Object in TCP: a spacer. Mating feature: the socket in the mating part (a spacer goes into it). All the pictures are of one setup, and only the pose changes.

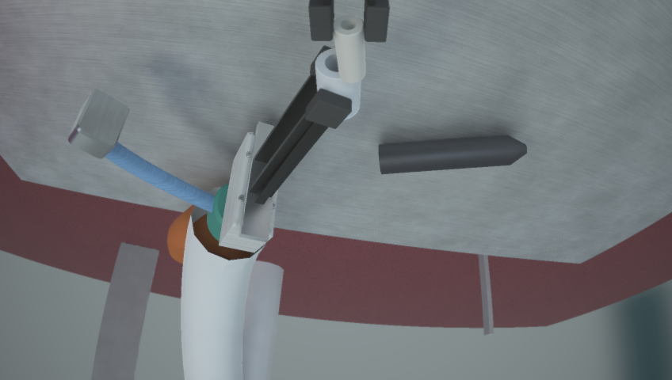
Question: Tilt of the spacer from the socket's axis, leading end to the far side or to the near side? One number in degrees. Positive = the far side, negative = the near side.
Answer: 7.0
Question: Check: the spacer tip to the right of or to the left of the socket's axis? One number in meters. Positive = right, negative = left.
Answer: 0.0057
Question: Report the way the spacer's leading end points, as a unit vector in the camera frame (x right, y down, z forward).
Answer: [0.09, 0.34, 0.94]

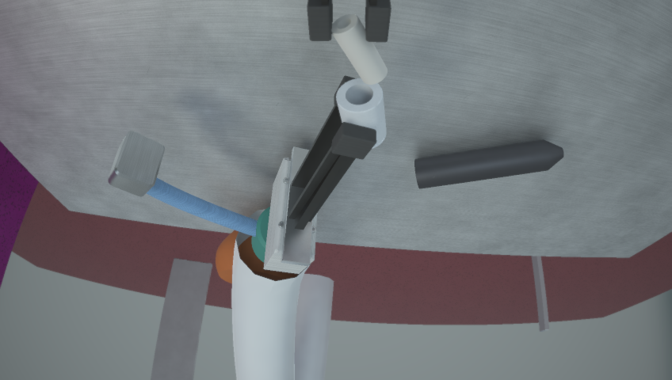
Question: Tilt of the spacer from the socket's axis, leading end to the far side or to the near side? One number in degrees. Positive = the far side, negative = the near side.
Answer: -2.0
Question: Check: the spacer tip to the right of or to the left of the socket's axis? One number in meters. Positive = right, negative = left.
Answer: 0.0075
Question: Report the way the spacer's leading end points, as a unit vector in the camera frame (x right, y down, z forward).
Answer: [0.45, 0.42, 0.78]

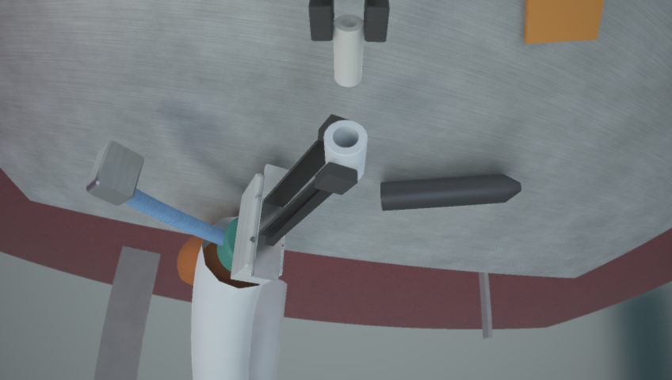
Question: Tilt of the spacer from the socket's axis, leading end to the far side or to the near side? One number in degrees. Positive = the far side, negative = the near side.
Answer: 0.0
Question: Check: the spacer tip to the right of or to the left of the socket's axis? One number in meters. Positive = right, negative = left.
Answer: 0.0005
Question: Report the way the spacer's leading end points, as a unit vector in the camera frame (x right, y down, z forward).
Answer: [0.01, 0.45, 0.89]

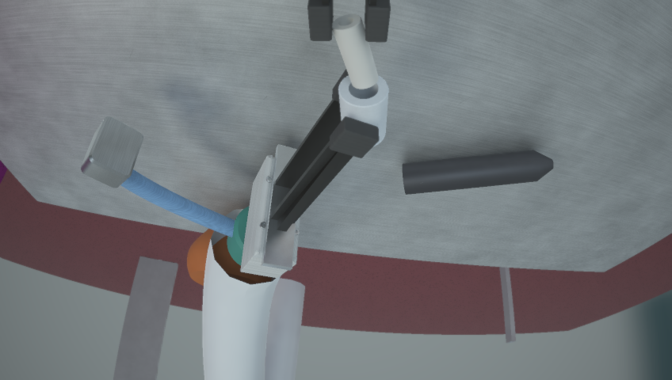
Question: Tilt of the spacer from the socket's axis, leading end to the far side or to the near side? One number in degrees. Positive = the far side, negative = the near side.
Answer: -5.3
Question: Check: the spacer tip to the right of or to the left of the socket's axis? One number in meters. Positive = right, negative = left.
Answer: 0.0006
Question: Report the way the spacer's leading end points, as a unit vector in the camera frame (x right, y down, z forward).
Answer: [0.29, 0.54, 0.79]

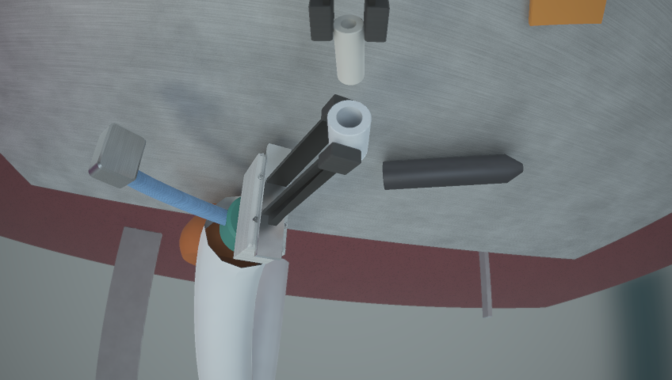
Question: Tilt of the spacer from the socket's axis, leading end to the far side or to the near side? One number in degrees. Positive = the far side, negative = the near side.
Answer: 0.2
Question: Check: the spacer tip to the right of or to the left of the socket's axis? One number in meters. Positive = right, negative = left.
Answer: 0.0001
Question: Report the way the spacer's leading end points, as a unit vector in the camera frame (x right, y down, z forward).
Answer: [0.06, 0.39, 0.92]

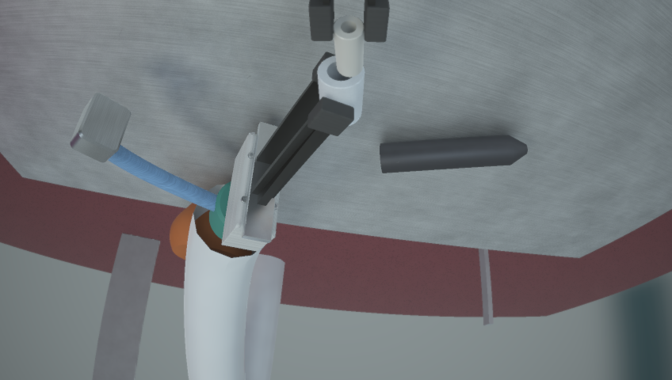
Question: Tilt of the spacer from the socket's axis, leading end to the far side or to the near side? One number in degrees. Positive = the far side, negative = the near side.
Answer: 14.7
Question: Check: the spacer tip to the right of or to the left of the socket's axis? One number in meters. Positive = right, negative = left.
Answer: 0.0037
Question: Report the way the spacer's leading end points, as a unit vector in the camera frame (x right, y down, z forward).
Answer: [0.05, 0.18, 0.98]

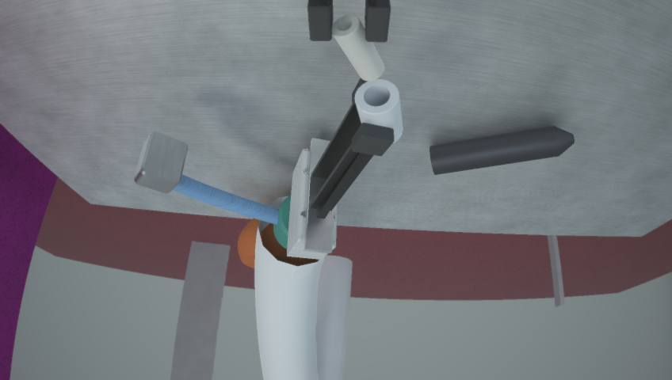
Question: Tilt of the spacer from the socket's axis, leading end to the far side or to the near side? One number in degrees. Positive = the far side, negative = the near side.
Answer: 2.2
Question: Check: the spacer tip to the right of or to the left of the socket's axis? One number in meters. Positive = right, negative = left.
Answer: 0.0001
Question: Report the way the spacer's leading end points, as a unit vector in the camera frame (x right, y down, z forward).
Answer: [0.41, 0.31, 0.86]
